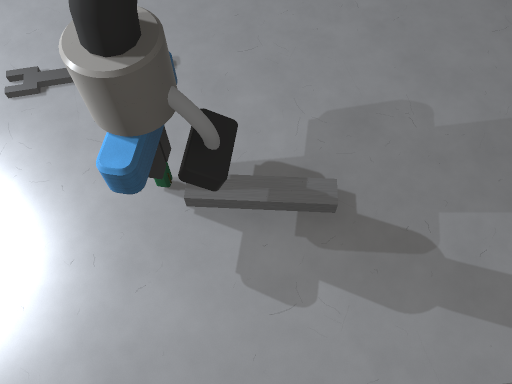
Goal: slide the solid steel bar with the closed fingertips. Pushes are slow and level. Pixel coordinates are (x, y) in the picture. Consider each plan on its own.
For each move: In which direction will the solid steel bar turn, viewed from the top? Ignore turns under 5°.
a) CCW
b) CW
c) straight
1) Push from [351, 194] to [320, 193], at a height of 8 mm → c
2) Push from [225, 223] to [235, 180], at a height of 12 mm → b
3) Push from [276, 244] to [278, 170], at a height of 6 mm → a
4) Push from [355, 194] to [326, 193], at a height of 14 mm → c
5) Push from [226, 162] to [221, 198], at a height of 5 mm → a
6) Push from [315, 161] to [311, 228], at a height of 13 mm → b
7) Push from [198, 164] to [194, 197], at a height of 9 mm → a
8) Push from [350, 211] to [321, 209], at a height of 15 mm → c
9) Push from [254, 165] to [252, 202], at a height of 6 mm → a
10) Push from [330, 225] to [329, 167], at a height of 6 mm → a
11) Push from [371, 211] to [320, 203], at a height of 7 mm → c
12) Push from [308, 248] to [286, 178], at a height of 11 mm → a
